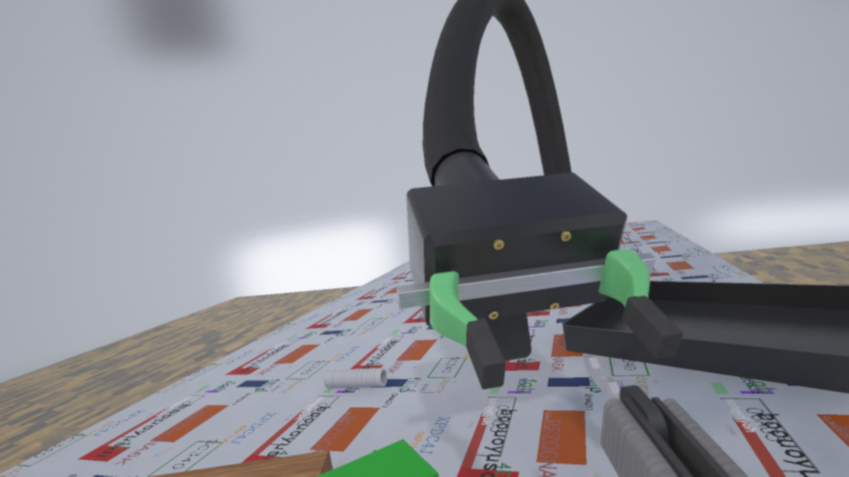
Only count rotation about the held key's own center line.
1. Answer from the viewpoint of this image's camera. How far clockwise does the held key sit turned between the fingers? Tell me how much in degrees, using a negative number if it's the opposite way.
-9.1

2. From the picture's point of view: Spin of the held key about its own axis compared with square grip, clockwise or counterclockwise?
Counterclockwise

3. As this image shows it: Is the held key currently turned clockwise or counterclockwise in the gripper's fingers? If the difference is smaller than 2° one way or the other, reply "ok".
Counterclockwise
